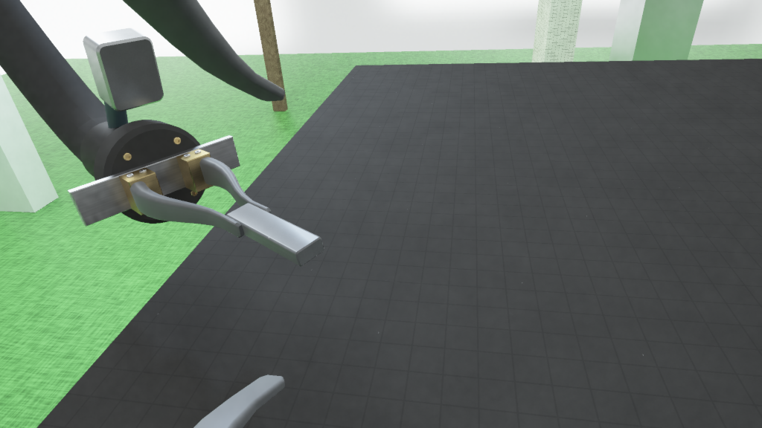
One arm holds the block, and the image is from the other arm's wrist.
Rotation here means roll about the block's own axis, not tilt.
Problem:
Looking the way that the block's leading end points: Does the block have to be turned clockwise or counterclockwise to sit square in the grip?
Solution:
Counterclockwise
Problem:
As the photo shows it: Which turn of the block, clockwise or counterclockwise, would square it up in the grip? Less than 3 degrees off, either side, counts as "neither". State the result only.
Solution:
Clockwise
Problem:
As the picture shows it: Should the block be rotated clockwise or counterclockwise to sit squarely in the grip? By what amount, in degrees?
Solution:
Clockwise, 5 degrees
